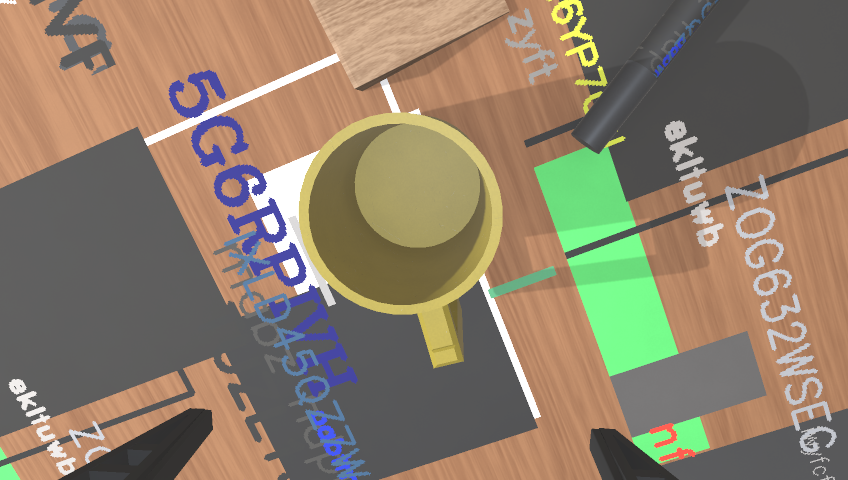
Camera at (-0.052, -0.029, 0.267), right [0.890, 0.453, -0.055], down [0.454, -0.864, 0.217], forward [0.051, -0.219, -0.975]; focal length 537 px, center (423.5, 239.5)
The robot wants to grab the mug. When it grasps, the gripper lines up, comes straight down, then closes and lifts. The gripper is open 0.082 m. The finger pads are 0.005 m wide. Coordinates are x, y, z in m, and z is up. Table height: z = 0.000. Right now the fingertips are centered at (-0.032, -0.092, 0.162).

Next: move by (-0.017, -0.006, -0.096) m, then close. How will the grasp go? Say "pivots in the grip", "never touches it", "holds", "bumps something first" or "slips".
holds

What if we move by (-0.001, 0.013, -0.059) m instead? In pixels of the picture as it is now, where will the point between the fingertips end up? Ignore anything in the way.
(433, 291)

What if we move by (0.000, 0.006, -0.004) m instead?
(412, 397)
